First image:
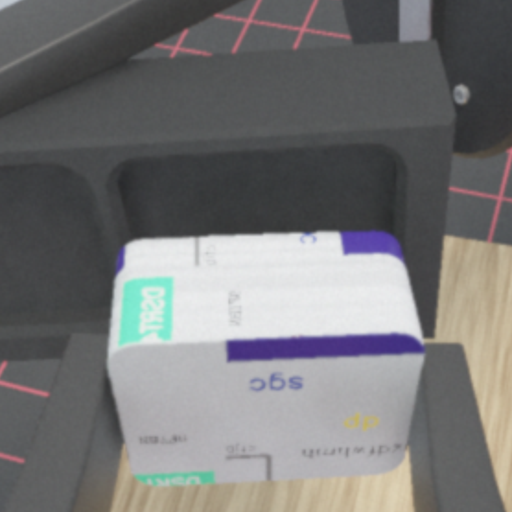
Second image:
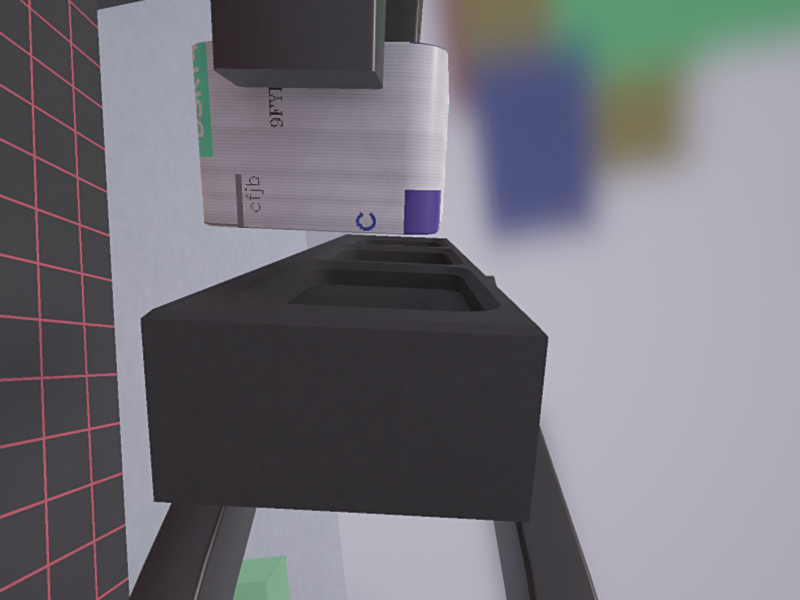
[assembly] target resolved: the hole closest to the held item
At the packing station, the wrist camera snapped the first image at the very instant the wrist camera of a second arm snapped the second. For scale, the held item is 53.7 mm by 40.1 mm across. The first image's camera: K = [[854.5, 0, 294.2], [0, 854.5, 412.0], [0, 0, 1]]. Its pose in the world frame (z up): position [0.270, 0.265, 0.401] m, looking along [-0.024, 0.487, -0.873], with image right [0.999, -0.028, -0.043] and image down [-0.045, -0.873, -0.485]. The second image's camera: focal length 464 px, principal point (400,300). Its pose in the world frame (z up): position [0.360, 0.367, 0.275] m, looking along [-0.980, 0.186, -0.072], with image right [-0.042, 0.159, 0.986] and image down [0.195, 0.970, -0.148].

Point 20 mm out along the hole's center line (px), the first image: (262,311)
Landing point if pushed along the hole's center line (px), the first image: (261,273)
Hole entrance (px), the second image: (379,279)
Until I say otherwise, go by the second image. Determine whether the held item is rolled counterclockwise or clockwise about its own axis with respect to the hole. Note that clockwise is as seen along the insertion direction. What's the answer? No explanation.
Clockwise
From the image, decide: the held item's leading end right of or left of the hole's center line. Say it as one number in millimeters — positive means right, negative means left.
-7
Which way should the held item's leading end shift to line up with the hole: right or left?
Right
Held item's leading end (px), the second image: (347,218)
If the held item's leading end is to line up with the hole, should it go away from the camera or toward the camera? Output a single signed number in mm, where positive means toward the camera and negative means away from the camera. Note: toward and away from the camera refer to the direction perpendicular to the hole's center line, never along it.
2
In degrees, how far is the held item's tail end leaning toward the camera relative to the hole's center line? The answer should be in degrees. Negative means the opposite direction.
3
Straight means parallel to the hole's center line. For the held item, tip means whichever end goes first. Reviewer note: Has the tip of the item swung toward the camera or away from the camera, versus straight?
The tip has swung 3° away from the camera.
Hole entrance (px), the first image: (263,245)
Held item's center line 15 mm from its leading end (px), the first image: (265,367)
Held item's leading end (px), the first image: (261,314)
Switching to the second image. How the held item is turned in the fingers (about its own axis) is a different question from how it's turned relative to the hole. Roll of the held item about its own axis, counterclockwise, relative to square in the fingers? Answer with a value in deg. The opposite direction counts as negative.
0
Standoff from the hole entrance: 13 mm
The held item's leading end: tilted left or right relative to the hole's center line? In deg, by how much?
1° right
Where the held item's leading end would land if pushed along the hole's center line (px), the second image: (346,277)
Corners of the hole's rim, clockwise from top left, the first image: (110,168), (398,150), (392,311), (150,324)
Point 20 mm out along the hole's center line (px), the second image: (382,184)
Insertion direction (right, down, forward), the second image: [-0.04, 0.98, 0.20]
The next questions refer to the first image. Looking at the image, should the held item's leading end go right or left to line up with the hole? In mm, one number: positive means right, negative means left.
0
